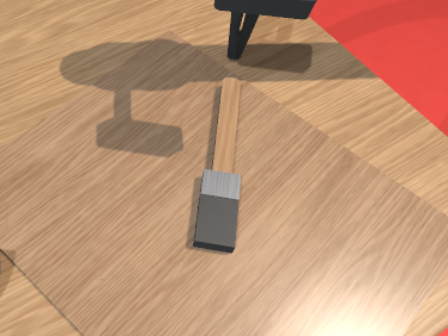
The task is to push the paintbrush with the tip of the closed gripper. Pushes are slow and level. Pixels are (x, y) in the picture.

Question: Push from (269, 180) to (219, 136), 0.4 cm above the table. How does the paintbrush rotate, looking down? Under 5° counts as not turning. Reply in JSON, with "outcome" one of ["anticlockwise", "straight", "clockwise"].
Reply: {"outcome": "anticlockwise"}
